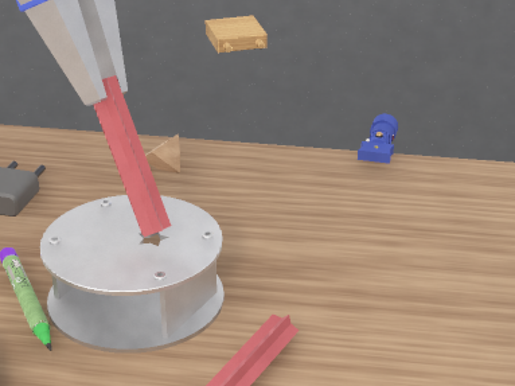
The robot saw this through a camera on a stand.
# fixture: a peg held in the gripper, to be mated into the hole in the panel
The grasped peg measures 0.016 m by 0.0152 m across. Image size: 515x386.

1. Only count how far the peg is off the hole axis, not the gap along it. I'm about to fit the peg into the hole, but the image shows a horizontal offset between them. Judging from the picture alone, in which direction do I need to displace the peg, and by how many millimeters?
Left, 1.9 mm.

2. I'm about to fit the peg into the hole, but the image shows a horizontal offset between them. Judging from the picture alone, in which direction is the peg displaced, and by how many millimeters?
Right, 1.9 mm.

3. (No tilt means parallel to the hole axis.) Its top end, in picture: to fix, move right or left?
right

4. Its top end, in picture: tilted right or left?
left

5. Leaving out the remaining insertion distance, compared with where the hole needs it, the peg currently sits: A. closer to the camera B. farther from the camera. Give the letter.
A

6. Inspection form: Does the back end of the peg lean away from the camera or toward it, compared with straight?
The back end leans 26° away from the camera.
